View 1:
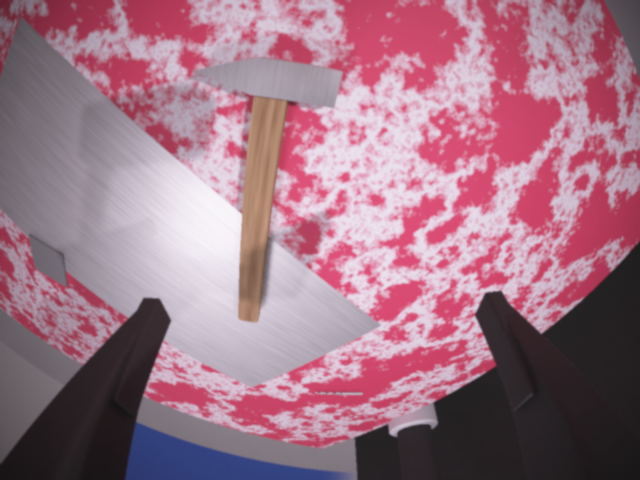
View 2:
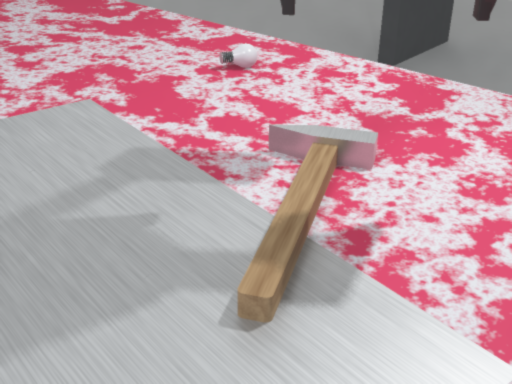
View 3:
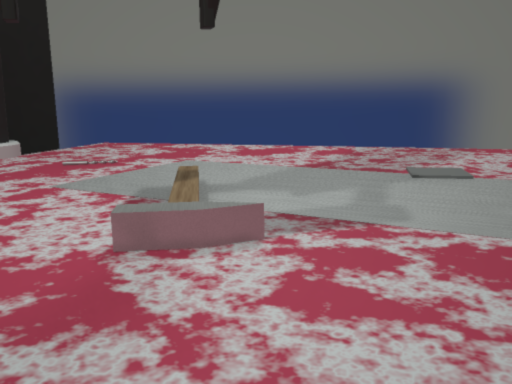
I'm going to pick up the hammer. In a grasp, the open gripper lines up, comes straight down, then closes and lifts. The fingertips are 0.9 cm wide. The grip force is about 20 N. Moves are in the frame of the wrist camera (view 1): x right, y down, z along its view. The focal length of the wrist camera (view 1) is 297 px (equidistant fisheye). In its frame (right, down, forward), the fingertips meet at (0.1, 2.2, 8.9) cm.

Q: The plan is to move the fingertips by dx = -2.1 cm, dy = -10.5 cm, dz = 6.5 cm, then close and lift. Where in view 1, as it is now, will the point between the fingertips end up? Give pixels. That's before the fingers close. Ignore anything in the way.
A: (284, 93)

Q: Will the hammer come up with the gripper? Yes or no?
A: Yes

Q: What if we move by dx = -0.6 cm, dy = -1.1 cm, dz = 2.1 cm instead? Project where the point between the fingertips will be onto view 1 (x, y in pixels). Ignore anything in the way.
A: (306, 270)

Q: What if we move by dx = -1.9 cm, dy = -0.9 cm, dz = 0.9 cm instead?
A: (264, 279)

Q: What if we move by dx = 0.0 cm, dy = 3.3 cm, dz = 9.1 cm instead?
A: (321, 329)

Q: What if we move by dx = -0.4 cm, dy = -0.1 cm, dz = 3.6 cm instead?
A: (313, 290)
